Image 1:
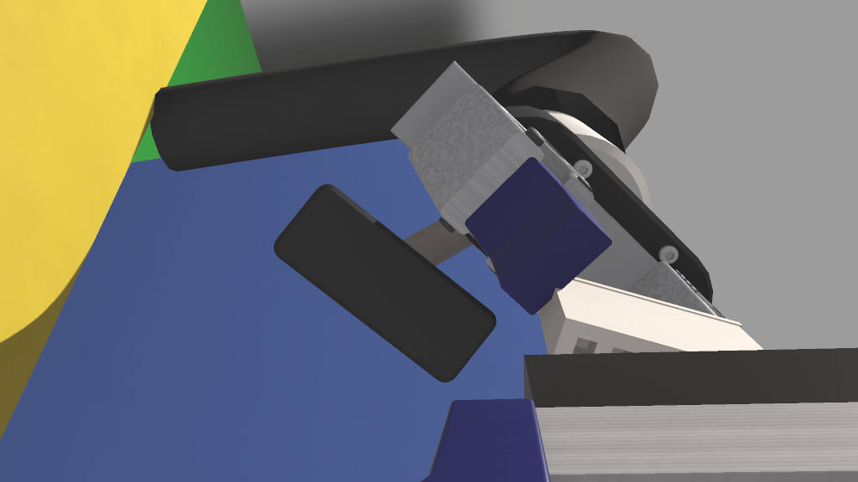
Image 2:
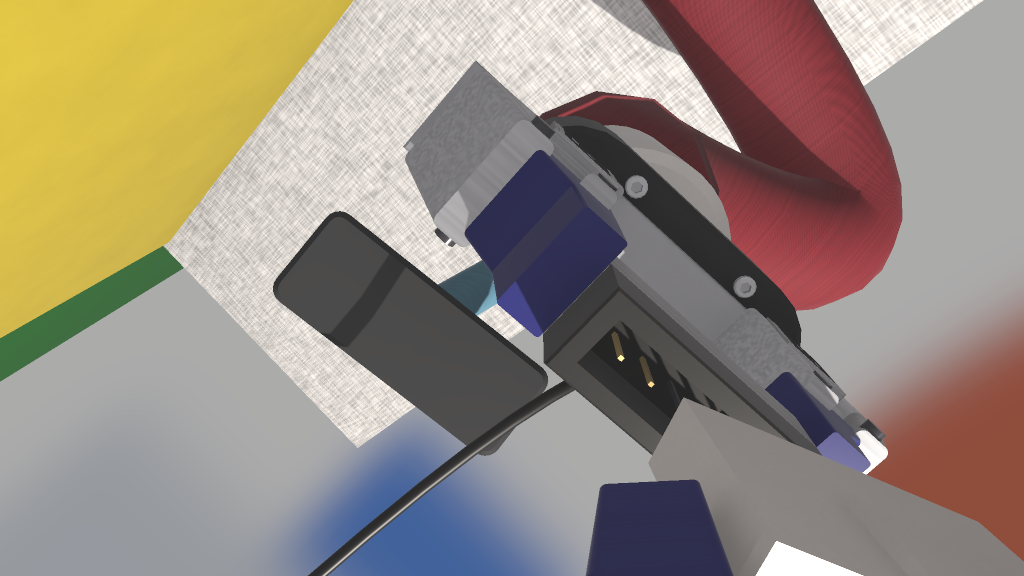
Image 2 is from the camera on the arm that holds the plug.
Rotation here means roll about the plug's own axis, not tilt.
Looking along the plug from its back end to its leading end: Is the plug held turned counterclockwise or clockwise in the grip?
Clockwise
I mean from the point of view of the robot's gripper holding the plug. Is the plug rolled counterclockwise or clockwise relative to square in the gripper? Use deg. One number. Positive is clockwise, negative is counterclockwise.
+29
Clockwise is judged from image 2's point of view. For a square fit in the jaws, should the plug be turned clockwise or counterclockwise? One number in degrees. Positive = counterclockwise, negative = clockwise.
+29
